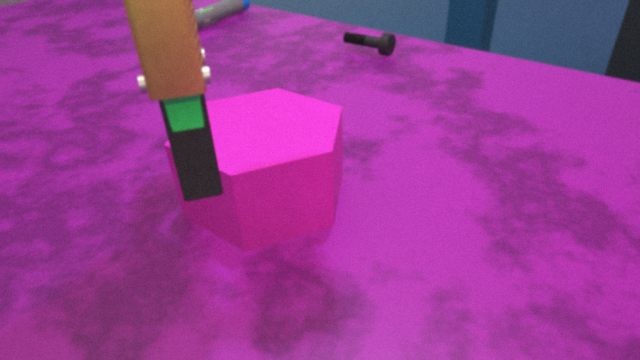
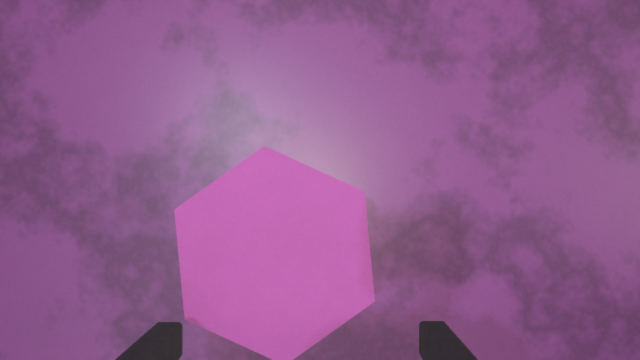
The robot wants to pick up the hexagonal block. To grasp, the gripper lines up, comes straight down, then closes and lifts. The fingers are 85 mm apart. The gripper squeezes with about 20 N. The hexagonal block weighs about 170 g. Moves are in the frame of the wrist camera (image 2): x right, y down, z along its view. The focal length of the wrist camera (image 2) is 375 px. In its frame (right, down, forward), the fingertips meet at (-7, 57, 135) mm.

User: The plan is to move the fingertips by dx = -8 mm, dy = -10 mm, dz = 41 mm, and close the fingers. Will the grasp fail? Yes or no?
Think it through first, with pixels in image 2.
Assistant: Open fingertips: (198, 281) and (379, 280)
Their height above the table: 7 mm
Way in: clear.
The fingers overlap it by 33 mm from their tips.
Width at the pads: 73 mm
Once gripped, the pads press on it head-on.
Weight: about 170 g
Center of mass: (280, 246), 19 mm horizontally from the middle of where it's gripped
The pads can hold that.
Answer: No
